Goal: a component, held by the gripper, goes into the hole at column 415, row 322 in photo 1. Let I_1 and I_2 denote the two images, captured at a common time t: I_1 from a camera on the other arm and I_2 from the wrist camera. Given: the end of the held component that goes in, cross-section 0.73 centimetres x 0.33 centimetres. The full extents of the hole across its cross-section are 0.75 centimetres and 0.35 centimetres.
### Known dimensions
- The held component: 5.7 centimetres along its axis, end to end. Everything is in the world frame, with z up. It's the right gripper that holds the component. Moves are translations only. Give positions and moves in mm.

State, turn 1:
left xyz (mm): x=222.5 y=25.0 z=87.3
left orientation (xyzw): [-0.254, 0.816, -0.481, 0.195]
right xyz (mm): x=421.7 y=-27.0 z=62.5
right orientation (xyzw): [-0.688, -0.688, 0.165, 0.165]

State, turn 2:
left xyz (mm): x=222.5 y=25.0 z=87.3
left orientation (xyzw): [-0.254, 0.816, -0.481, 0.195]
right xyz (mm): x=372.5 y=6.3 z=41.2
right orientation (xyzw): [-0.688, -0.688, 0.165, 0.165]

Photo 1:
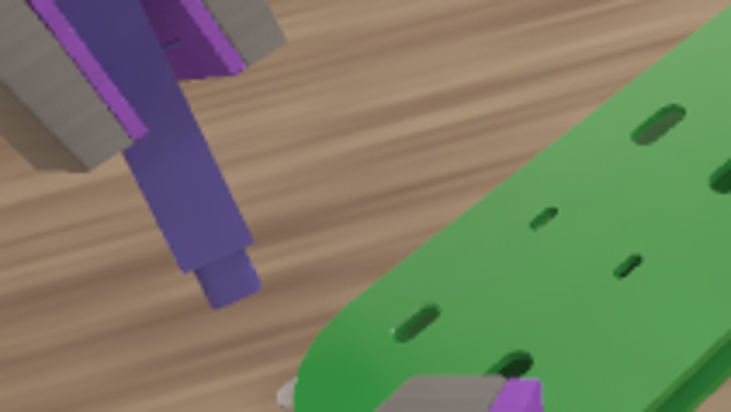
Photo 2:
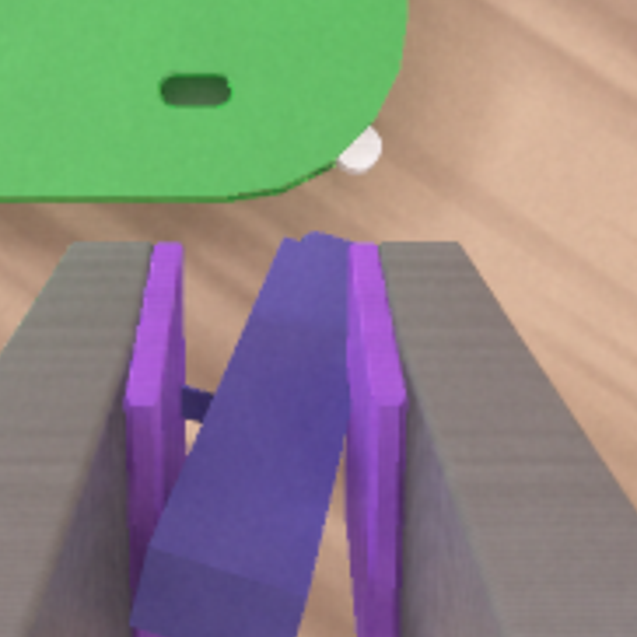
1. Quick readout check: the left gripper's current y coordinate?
25.0
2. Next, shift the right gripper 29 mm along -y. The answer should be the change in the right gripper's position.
x=0.0 y=-29.0 z=0.0
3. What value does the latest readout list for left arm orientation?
[-0.254, 0.816, -0.481, 0.195]
